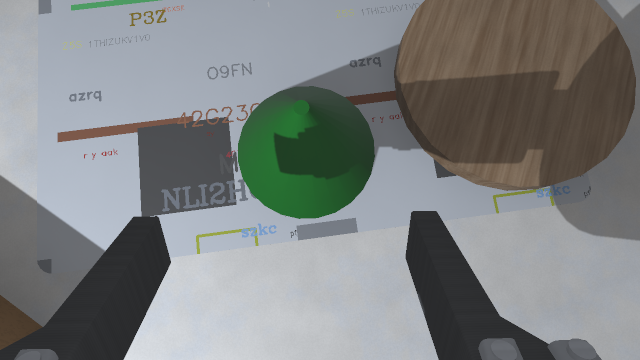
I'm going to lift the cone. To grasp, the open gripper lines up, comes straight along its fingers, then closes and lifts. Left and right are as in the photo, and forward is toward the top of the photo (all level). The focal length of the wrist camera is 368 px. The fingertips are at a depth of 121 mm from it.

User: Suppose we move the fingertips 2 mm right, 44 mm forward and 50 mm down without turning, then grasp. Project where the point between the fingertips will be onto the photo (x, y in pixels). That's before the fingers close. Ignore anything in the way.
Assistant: (301, 150)

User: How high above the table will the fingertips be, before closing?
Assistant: 39 mm

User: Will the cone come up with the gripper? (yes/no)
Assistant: no

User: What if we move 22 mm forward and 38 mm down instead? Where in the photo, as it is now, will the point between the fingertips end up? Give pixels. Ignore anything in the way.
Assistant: (294, 189)

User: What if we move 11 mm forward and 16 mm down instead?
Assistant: (290, 208)
